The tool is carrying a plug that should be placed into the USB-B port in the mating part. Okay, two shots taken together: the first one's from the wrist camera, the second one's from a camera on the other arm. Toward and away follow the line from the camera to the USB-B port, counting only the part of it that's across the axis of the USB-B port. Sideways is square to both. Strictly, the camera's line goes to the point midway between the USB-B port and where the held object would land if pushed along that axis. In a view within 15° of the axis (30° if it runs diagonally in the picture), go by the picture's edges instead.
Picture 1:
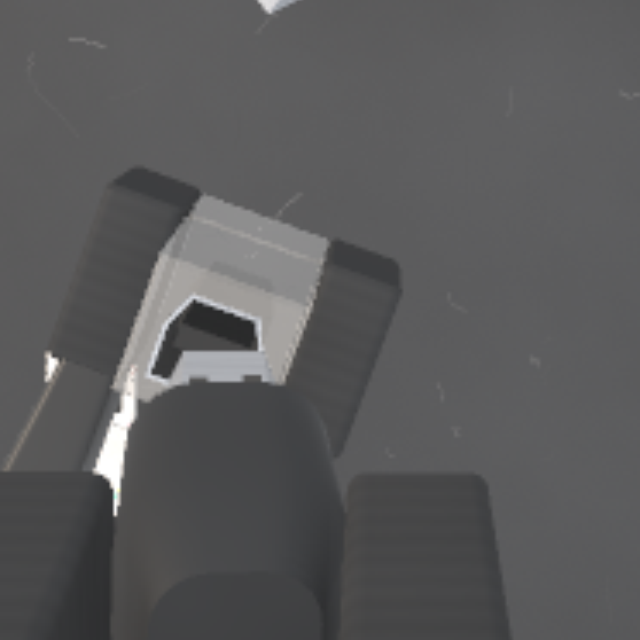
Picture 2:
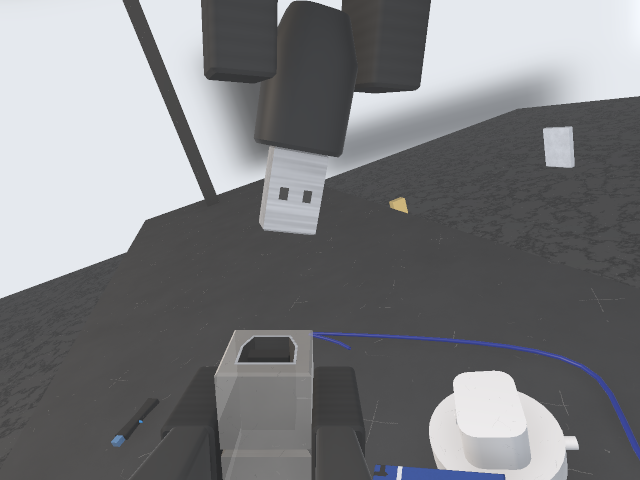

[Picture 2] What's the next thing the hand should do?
Tilt the plug's back end 10° left, pivoting on its tip. Twist it 17° clockwise, as seen from its back end. Shift the plug 3 mm left and 4 mm towards the camera. Then push it straight in.
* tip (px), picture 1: (221, 398)
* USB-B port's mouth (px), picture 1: (210, 350)
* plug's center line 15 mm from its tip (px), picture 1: (226, 501)
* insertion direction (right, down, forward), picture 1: [0.03, -0.13, 0.99]
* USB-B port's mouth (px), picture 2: (268, 348)
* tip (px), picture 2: (284, 227)
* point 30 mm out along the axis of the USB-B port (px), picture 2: (261, 155)
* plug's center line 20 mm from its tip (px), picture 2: (305, 93)
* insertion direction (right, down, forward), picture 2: [0.00, 0.97, 0.26]
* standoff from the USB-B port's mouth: 19 mm
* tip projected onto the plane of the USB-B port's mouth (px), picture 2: (287, 334)
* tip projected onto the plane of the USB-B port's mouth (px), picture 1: (255, 314)
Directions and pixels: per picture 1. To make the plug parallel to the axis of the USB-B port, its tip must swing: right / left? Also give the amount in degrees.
10° right
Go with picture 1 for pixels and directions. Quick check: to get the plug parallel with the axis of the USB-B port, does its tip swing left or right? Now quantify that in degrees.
10° right
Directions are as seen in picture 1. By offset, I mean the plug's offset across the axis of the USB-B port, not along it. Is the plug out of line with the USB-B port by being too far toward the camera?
Yes
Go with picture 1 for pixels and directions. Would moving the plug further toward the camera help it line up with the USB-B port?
No
